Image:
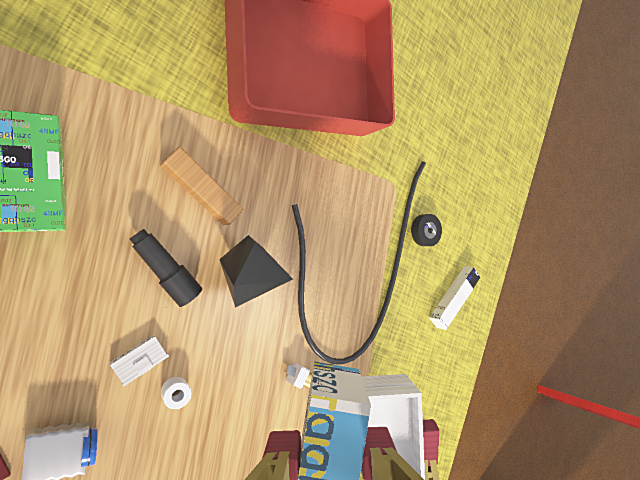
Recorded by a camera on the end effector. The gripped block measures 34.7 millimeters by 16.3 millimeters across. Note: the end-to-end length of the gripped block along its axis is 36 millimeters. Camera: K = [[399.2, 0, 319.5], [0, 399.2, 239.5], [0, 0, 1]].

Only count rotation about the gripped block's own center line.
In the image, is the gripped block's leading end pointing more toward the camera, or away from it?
Away
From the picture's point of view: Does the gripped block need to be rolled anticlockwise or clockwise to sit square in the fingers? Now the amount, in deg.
Anticlockwise, 12°
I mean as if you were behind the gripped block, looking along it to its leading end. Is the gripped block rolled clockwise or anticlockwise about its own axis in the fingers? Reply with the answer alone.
Clockwise
